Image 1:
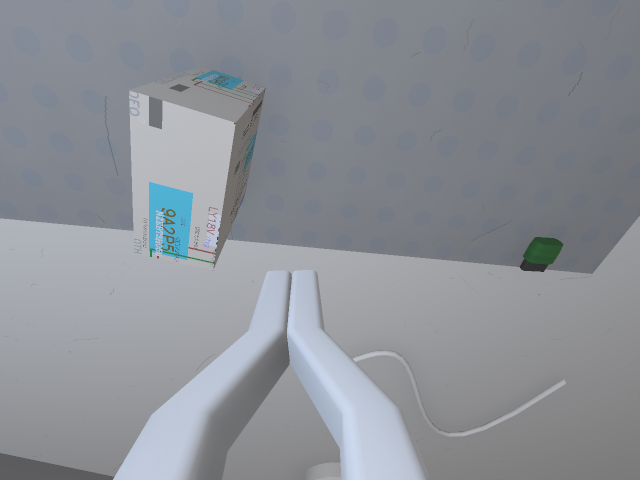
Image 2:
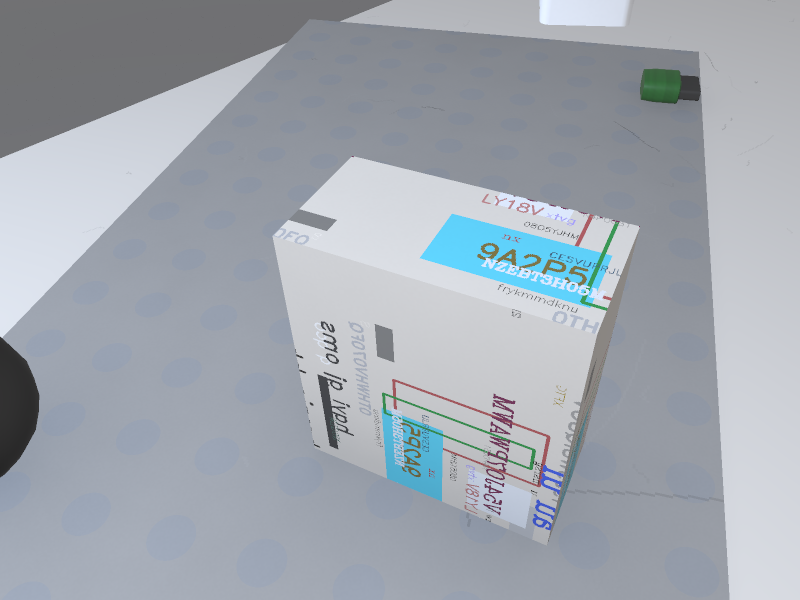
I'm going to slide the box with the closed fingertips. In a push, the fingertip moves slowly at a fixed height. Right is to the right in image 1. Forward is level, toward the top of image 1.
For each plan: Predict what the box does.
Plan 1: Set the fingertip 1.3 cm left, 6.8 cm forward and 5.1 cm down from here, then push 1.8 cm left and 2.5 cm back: It slides along with almost no turn.
